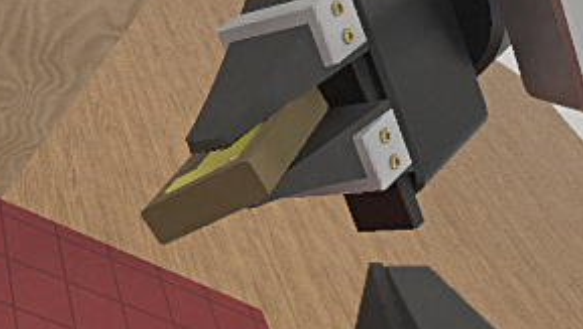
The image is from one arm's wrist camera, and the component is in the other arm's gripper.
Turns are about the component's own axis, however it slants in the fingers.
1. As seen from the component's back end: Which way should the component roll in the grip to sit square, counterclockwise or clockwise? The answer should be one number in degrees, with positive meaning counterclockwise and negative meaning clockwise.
11
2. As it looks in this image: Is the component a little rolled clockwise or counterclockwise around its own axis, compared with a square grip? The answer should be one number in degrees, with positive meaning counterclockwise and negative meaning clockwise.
11
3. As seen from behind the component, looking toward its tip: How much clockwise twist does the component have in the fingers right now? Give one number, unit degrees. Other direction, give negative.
11
